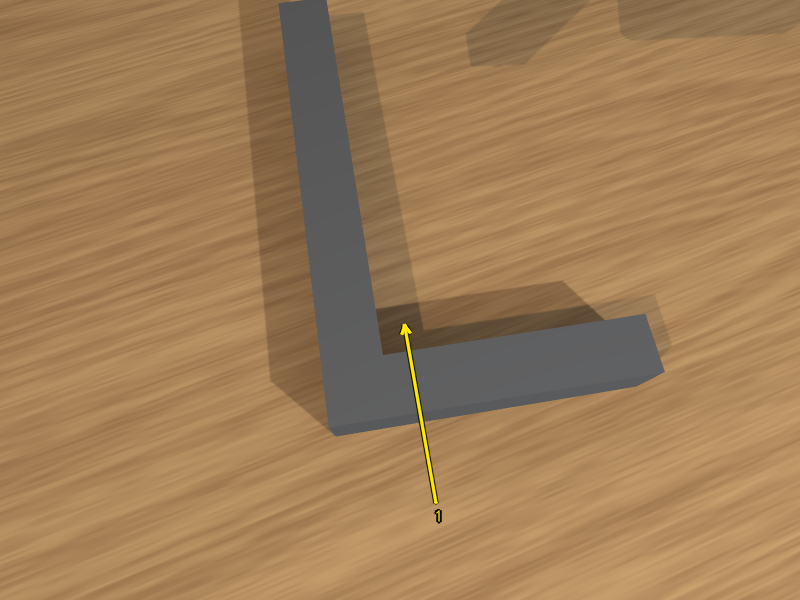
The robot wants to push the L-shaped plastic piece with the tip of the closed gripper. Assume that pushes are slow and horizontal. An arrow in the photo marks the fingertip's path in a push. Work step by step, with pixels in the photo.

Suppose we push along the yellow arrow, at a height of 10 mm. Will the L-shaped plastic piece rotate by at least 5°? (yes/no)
Center of mass: [387, 250]
Path: [435, 502] to [404, 325]
Looking along the push, its line passes 1 mm right of the center of mass.
That leaves almost no lever to turn it.
Answer: no
